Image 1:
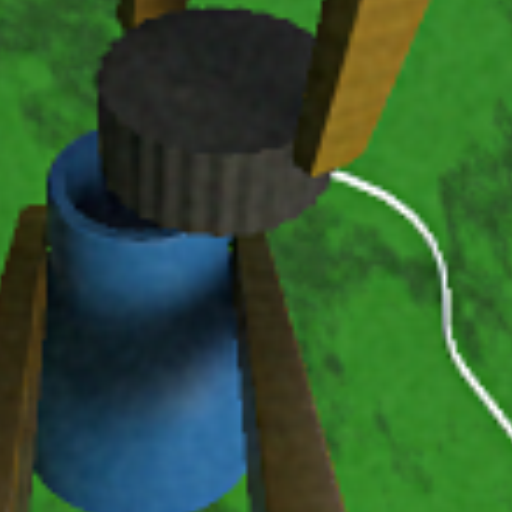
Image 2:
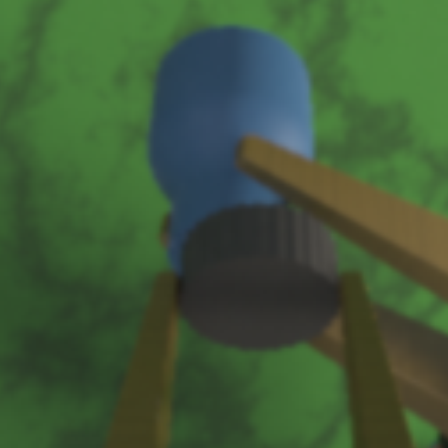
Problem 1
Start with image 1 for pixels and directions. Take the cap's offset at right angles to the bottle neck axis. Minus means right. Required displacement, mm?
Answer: 9.7 mm

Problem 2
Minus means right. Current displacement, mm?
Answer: -9.7 mm
